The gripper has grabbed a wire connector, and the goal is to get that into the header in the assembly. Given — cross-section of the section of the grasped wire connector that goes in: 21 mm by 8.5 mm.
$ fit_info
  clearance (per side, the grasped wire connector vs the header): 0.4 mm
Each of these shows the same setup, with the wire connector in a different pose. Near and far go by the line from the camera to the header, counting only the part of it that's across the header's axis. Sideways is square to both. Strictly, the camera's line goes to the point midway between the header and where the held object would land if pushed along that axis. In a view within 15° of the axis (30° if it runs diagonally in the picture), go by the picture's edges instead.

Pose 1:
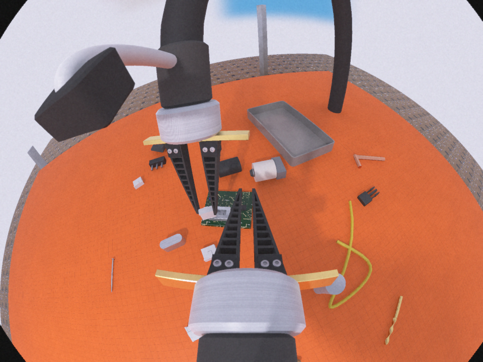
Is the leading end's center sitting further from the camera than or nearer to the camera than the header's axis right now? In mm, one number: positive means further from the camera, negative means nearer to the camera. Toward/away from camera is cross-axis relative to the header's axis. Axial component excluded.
-1.1
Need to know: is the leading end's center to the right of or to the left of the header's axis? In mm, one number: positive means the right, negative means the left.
-15.4
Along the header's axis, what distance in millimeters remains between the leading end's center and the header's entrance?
Hard to tell at this size: roughly 0 to 23 mm. A closer look would settle it.

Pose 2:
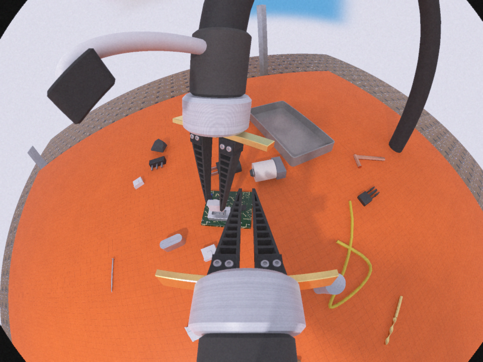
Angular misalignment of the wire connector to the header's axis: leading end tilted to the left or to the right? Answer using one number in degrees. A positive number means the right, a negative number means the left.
0
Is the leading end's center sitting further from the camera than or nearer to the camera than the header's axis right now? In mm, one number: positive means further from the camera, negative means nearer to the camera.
-0.2
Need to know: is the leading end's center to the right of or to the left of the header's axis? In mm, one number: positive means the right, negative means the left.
-0.1
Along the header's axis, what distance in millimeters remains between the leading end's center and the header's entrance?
Hard to tell at this size: roughly 1 to 29 mm. A closer look would settle it.

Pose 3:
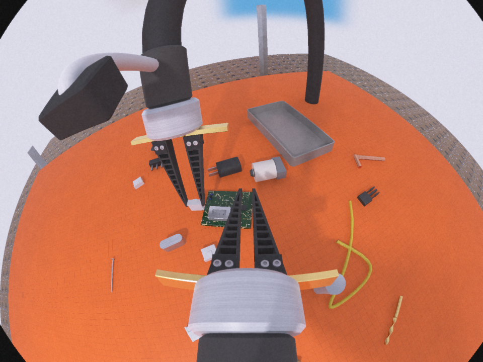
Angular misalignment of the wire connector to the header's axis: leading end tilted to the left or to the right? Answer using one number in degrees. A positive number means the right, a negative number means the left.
1
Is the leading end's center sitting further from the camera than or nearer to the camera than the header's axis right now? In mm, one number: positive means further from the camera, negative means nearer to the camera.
21.9
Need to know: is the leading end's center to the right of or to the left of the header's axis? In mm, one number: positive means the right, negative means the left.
-25.6
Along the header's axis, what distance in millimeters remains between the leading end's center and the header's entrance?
Hard to tell at this size: roughly 0 to 21 mm. A closer look would settle it.

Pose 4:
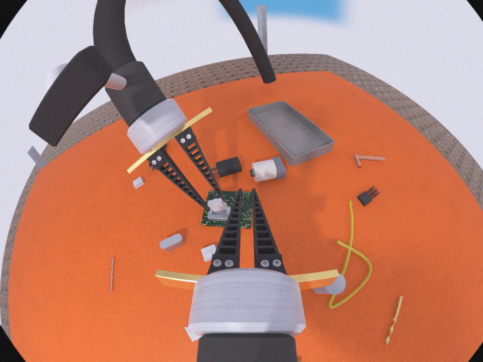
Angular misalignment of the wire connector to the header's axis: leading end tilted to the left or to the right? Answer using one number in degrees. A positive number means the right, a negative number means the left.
17
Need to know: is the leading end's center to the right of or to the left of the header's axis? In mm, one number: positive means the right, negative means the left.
4.7
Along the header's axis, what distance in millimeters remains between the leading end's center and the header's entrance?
Hard to tell at this size: roughly 3 to 30 mm. A closer look would settle it.

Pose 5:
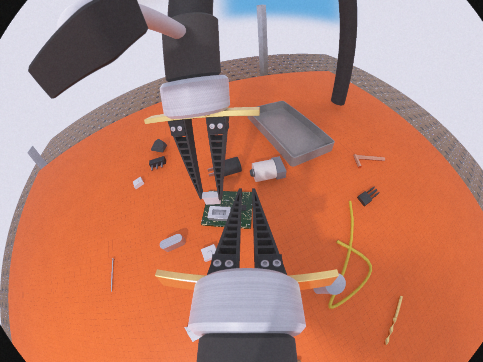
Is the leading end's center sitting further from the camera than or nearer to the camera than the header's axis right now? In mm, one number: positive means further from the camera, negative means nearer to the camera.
2.5
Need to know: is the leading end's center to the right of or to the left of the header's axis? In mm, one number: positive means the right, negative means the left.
-1.5
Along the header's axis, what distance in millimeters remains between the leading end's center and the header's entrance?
Hard to tell at this size: roughly 19 to 46 mm. A closer look would settle it.

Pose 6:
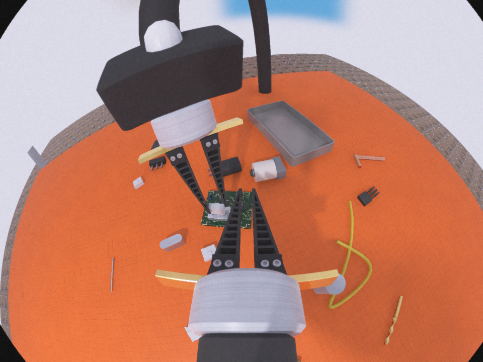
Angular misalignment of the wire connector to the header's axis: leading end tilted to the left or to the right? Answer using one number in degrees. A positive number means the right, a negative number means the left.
0
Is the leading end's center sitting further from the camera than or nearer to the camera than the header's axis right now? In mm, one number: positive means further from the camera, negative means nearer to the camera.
0.1
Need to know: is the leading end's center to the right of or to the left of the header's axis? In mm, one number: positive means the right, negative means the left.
-0.3
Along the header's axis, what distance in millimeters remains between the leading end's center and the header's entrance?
Hard to tell at this size: roughly 0 to 19 mm. A closer look would settle it.

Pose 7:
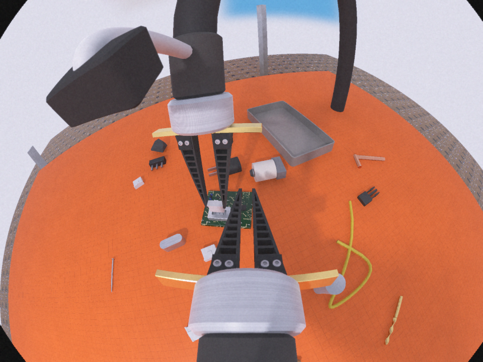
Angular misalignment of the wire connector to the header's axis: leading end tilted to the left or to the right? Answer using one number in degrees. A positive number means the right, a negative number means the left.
0
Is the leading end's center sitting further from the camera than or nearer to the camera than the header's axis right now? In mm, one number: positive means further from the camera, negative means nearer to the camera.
0.0
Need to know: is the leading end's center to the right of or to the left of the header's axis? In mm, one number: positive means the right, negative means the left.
0.0
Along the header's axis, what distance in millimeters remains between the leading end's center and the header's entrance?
Hard to tell at this size: roughly 0 to 27 mm. A closer look would settle it.

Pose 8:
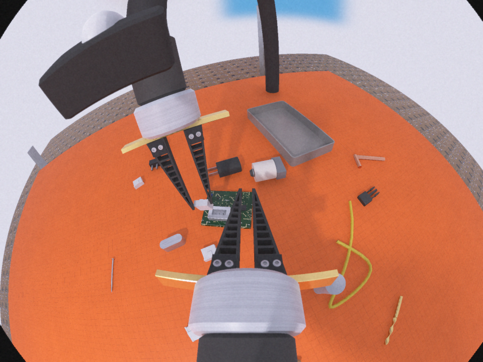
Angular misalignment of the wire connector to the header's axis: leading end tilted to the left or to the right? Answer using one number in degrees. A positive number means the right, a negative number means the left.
18
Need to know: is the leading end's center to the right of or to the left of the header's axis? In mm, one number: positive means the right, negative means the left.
-12.9
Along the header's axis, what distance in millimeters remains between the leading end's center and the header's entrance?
Hard to tell at this size: roughly 7 to 35 mm. A closer look would settle it.
